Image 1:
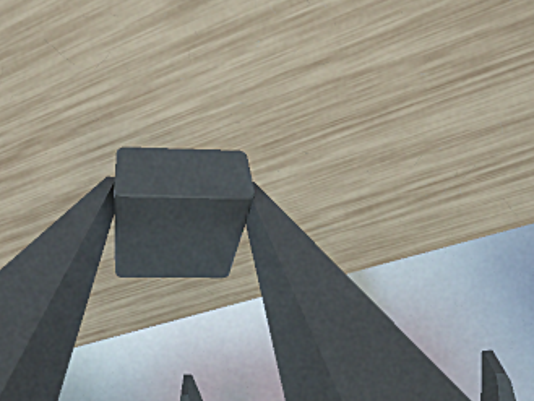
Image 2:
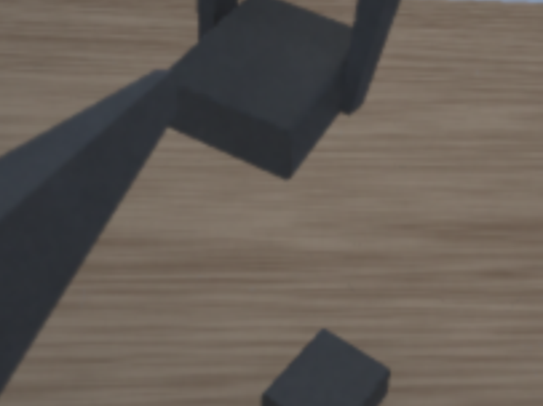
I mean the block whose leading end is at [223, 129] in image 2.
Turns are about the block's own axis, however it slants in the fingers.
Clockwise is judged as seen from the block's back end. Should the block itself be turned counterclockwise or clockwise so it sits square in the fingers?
clockwise
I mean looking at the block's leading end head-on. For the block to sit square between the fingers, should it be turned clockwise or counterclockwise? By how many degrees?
5° counterclockwise
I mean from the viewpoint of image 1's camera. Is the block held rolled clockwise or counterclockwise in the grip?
counterclockwise
